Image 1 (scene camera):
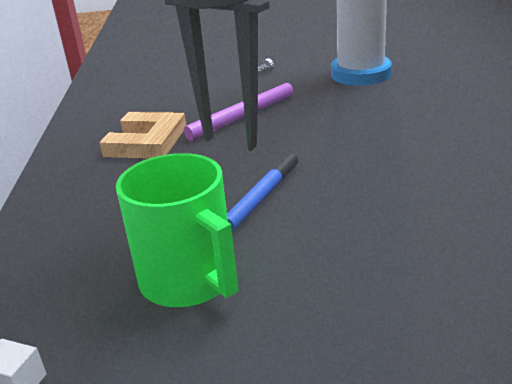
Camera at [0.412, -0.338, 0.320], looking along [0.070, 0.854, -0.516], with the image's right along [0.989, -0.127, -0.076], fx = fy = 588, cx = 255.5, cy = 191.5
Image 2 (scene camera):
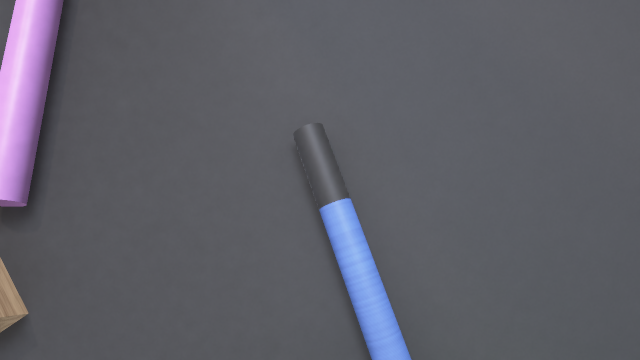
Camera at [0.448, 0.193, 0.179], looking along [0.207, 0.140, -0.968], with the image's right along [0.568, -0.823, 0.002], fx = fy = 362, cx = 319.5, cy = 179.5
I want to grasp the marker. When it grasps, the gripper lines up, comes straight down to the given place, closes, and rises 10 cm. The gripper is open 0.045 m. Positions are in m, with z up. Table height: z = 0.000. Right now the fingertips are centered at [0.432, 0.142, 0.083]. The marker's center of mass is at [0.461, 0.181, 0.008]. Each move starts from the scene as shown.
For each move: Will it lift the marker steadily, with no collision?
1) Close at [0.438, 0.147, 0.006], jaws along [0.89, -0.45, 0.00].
Yes.
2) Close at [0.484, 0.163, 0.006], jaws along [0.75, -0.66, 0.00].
No.
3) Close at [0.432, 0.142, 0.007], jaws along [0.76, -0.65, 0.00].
Yes.
